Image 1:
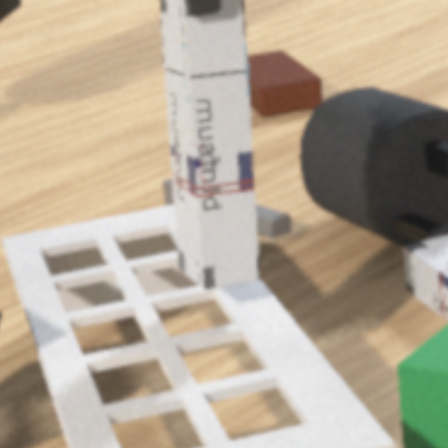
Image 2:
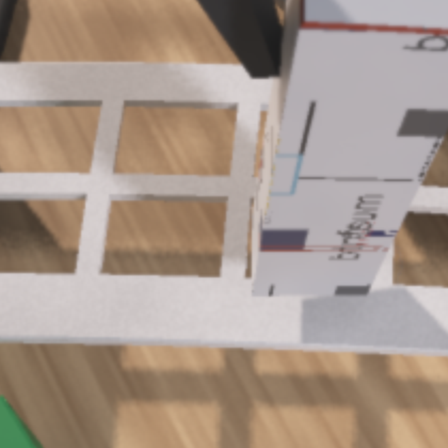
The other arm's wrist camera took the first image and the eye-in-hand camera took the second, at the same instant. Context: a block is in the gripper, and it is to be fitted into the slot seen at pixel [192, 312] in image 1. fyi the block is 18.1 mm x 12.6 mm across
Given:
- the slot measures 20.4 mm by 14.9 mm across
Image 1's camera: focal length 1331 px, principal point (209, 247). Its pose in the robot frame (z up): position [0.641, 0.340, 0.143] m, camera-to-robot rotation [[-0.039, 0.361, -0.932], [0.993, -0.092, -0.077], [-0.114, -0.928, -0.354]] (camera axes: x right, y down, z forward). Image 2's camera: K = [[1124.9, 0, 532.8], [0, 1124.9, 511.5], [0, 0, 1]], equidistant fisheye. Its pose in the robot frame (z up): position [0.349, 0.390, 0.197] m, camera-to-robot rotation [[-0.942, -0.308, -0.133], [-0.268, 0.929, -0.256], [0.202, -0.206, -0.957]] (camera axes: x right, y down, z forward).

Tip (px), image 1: (218, 275)
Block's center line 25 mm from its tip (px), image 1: (211, 163)
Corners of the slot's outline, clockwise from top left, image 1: (149, 302), (213, 289), (237, 322), (169, 337)
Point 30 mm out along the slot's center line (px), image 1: (175, 182)
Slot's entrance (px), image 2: (308, 239)
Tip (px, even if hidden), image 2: (308, 258)
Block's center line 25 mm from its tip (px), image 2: (326, 196)
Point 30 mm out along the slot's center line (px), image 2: (313, 148)
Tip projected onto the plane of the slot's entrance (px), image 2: (307, 277)
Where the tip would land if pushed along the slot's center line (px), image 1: (222, 305)
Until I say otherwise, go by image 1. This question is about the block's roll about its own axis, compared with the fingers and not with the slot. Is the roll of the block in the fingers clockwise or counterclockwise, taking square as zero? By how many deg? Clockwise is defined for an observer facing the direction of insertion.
3° counterclockwise
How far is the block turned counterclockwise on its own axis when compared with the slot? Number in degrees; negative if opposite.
5
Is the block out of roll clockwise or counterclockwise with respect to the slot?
Counterclockwise
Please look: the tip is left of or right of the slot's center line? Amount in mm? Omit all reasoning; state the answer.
7 mm right
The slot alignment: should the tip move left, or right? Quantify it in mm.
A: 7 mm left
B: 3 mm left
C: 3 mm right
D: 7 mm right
A
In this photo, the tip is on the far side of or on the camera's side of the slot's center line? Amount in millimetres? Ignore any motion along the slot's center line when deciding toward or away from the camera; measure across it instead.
2 mm to the far side
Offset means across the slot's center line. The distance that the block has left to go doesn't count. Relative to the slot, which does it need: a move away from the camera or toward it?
toward
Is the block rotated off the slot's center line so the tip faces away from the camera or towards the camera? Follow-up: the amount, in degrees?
6° towards
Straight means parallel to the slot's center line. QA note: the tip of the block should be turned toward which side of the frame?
Right
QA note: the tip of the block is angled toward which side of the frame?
Left
